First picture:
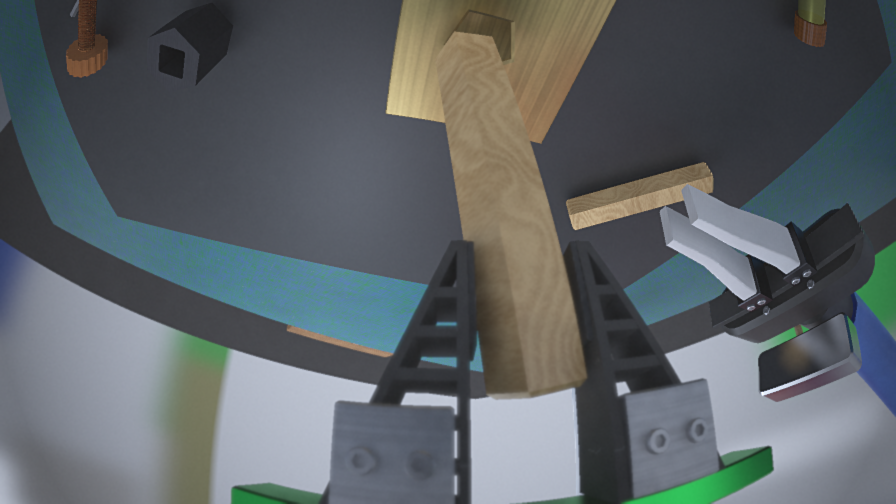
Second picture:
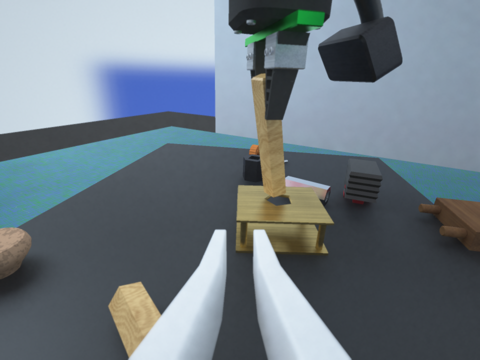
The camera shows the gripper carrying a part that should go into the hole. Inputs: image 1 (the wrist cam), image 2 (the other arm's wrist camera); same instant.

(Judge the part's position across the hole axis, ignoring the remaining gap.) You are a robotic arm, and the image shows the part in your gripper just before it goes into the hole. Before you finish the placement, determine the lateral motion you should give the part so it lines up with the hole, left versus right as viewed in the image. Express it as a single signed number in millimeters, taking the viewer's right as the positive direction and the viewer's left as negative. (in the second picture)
+3.5 mm
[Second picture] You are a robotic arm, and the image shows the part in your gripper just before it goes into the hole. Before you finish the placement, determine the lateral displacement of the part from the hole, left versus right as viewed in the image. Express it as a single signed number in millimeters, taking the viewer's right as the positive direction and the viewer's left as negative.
-3.5 mm
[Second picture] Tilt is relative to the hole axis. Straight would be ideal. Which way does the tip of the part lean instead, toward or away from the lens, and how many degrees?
Away from the lens, 12°
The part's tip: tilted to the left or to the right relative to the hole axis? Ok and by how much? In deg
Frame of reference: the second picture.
Right, 8°
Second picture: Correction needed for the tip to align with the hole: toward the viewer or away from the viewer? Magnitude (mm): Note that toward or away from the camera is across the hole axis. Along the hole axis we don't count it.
Toward, 4.1 mm
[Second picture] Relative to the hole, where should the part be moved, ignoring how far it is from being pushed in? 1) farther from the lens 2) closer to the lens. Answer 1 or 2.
2
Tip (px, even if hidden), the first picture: (466, 52)
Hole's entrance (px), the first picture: (482, 42)
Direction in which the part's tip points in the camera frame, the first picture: [-0.13, -0.93, 0.35]
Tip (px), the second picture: (275, 191)
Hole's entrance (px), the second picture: (279, 199)
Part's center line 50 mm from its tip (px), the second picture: (270, 135)
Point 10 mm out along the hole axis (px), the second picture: (280, 188)
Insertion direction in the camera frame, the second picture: [-0.03, 0.93, 0.37]
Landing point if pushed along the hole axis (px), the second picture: (275, 196)
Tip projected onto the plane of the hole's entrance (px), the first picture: (465, 46)
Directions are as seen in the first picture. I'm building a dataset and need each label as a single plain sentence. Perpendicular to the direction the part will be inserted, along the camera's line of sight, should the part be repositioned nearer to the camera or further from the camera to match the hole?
It should be repositioned nearer to the camera.
